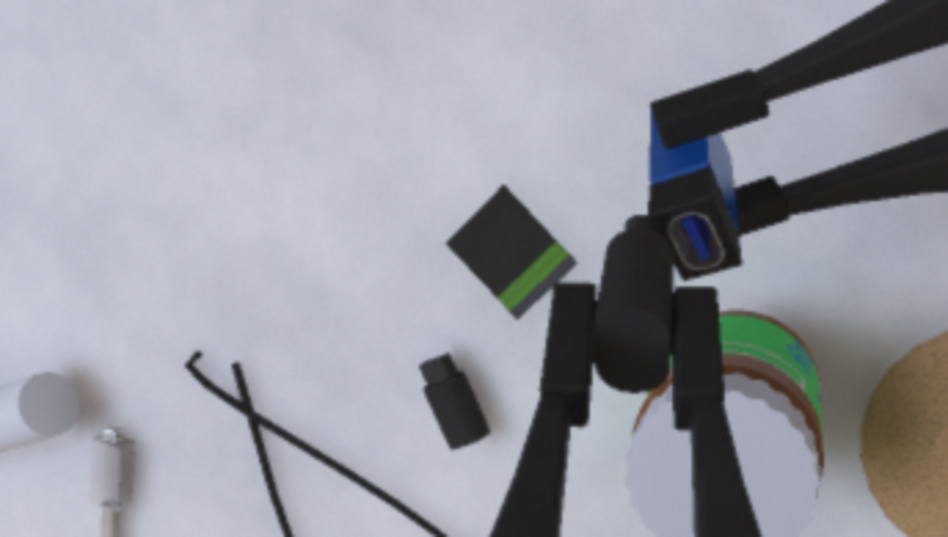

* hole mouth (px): (696, 242)
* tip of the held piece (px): (642, 243)
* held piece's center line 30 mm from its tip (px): (632, 348)
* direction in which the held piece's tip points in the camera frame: [0.06, -0.51, 0.86]
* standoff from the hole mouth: 1.2 mm
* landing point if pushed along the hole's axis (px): (642, 239)
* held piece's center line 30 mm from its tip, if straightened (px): (638, 377)
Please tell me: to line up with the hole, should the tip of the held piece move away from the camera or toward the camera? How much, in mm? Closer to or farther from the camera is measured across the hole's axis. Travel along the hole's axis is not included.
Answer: away, 0.8 mm
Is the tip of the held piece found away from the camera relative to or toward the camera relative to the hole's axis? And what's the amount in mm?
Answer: toward, 0.8 mm
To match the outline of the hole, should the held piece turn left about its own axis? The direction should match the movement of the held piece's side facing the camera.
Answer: yes
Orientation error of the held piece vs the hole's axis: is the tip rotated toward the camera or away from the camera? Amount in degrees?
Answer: away, 11 degrees
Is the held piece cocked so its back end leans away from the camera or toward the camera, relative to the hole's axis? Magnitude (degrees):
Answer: toward, 11 degrees
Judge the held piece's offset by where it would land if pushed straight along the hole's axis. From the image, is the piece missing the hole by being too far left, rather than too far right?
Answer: Yes
